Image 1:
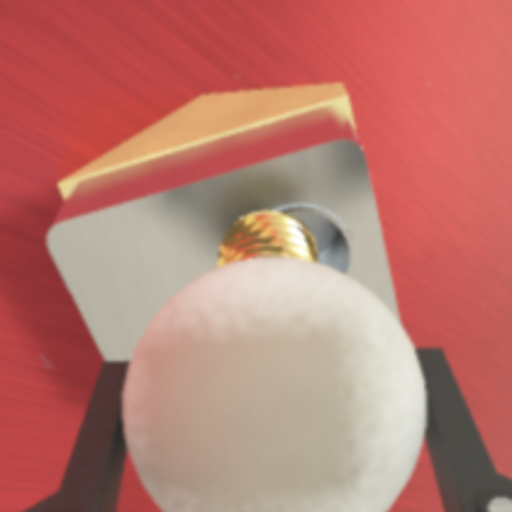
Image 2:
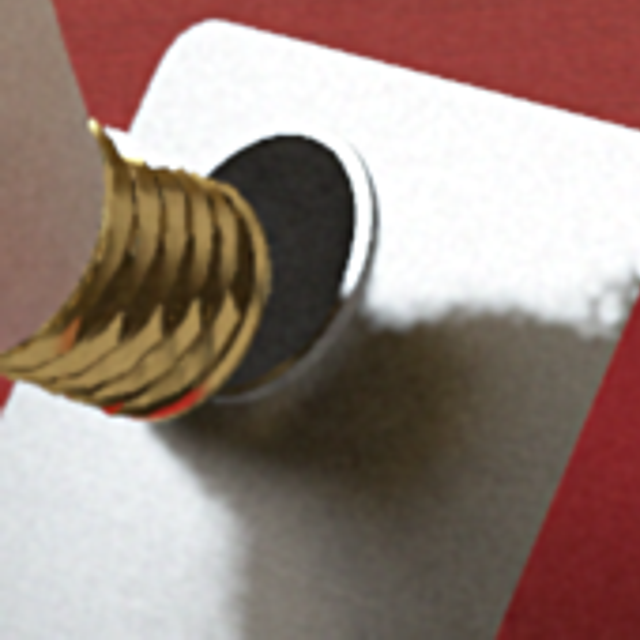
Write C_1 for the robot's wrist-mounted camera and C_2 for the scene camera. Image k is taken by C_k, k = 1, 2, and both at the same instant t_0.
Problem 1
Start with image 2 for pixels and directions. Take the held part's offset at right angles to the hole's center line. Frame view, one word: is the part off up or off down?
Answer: down

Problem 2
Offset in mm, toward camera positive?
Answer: -4 mm

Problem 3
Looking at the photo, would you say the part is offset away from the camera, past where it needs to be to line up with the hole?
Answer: Yes

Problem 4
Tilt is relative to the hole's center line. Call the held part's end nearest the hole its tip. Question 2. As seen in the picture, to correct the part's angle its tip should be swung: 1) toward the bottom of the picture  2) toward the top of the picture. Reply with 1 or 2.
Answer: 1

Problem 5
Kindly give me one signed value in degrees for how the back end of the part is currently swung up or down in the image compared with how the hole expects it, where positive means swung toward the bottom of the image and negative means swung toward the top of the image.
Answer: +2°

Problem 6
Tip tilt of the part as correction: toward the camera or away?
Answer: As correction, the tip should be tilted 4° toward the camera.
